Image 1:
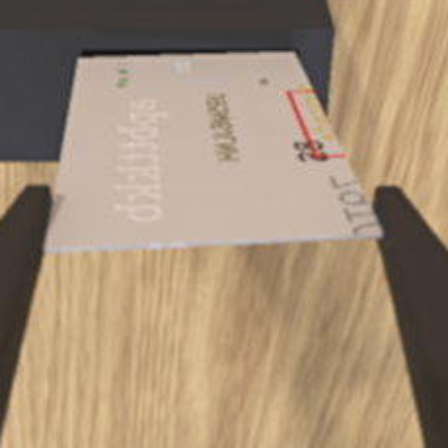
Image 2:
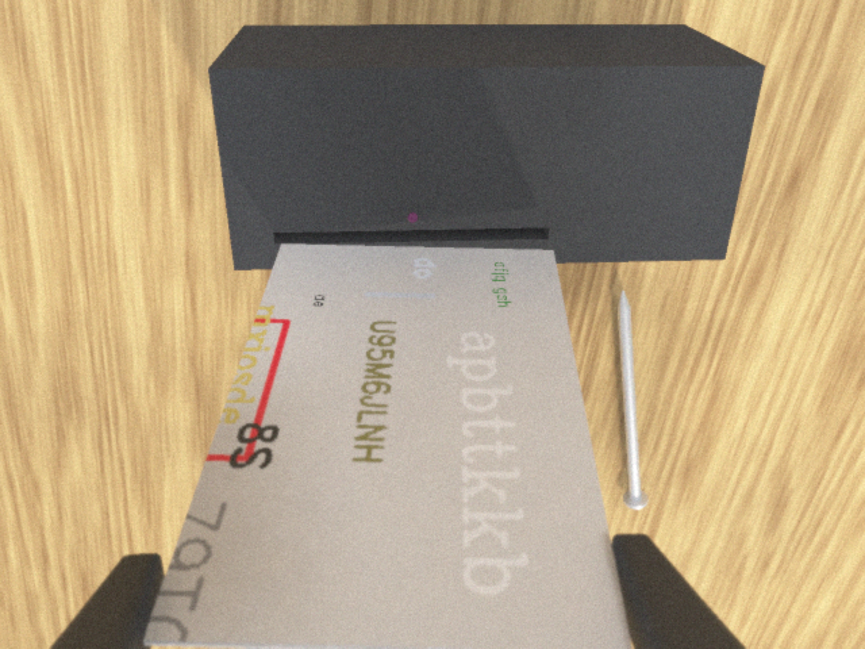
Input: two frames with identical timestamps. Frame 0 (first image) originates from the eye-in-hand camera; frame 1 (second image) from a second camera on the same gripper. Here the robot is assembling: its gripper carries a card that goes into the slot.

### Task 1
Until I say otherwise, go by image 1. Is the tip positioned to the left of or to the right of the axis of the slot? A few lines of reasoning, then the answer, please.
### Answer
Tip at (187, 56), slot at (190, 54)
Gap along the axis ≈ 3.6 mm
Pushed straight in, it lands at (187, 50)
Its miss has a component of 3.2 px to the left
Scale that way ≈ 3.92 px/mm
Offset = 3.2 / 3.92 = 0.8 mm
So: Left
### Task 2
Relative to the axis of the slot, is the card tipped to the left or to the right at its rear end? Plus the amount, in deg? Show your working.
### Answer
Tip at (187, 56)
50 mm back along its center line: (201, 144)
If it were straight, that would be at (180, 167)
The difference has a component of 19.1 px to the right
At about 5.02 px/mm, that's 19.1 / 5.02 = 3.8 mm
Its rear end leans asin(3.8 / 50) = 4° that way, so its tip points to the left
So: 4° right
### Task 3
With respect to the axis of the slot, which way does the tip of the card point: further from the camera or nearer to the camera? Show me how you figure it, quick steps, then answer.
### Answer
Tip at (187, 56)
50 mm back along its center line: (201, 144)
If it were straight, that would be at (180, 167)
The difference has a component of 23.4 px nearer to the camera
At about 4.2 px/mm, that's 23.4 / 4.2 = 5.6 mm
Its rear end leans asin(5.6 / 50) = 6° that way, so its tip points further from the camera
So: Further
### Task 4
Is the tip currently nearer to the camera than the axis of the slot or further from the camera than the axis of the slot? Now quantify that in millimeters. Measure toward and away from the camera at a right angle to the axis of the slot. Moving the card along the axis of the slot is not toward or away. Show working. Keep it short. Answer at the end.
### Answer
Image 1: tip at (187, 56), slot at (190, 54)
Image 2: tip at (417, 248), slot at (412, 235)
Let g be the gap along the axis, d the offset away from image 1's camera, and s the offset to the right in image 1
s ≈ -0.8 mm
In image 1 it looks 0.7 mm out along the axis: 0.44 g + 0.9 d = 0.7
In image 2 it looks 2.5 mm out along the axis: 0.41 g - 0.9 d - 0.14 s = 2.5
Solving: g = 3.6 mm, d = -1.0 mm
So: 1.0 mm nearer
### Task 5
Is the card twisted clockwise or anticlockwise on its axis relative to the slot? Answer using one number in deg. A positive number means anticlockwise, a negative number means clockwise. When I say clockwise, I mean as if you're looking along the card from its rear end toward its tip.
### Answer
0
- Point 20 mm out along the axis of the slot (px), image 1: (188, 91)
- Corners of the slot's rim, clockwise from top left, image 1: (81, 49), (299, 49), (299, 58), (82, 58)
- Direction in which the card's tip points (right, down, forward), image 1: [-0.08, -0.47, 0.88]
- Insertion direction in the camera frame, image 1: [0.00, -0.57, 0.82]
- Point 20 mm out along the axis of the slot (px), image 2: (417, 281)
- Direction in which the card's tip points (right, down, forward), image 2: [0.02, -0.58, 0.81]
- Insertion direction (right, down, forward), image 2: [-0.07, -0.49, 0.87]
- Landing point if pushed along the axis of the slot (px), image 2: (416, 240)
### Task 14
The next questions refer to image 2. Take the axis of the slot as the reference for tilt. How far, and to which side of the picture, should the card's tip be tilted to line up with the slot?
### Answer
5° to the left
